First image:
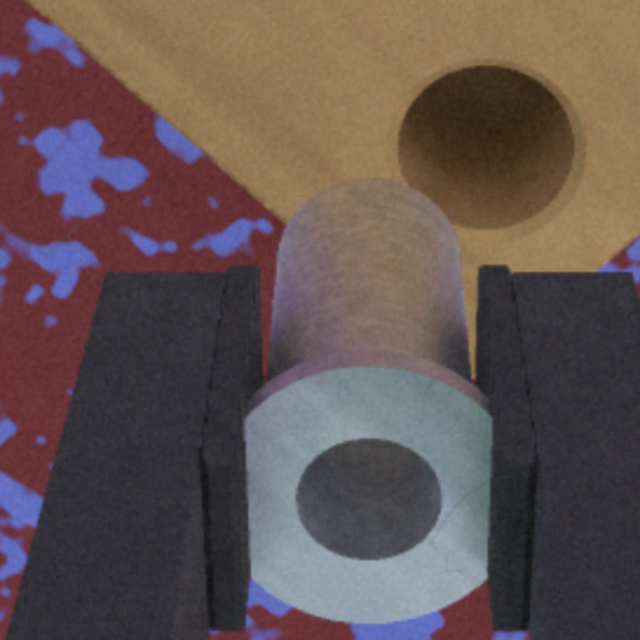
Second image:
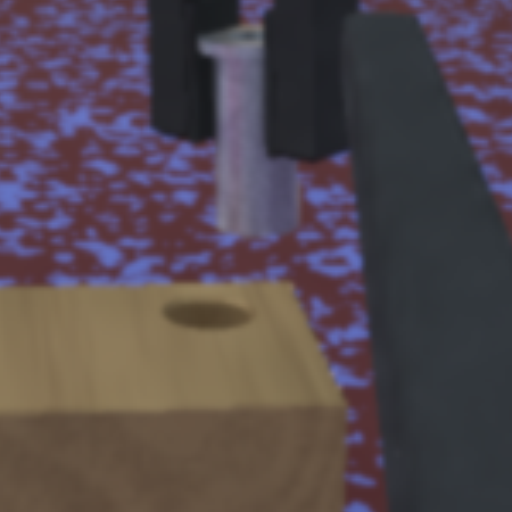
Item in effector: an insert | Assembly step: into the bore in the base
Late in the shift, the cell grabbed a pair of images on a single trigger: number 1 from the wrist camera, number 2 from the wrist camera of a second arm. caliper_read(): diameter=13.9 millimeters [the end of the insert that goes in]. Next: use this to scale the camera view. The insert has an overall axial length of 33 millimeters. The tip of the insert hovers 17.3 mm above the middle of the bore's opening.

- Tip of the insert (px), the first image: [368, 261]
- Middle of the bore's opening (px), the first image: [485, 153]
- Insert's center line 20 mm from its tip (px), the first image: [368, 394]
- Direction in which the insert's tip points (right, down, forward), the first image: [0.00, -0.50, 0.86]
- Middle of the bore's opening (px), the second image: [209, 311]
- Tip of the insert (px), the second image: [257, 225]
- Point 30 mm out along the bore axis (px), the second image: [213, 145]
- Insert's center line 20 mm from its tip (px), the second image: [255, 110]
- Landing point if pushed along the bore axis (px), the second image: [254, 321]
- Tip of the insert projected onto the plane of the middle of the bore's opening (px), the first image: [381, 171]
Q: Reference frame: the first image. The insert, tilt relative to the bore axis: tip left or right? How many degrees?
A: 3 degrees left
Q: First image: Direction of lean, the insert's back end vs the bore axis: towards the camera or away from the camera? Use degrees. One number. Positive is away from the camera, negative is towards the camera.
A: 0
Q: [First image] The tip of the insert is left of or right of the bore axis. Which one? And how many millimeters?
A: 8.6 mm left
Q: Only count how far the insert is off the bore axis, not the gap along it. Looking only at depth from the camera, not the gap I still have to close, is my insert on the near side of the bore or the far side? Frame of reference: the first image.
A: It's on the far side.
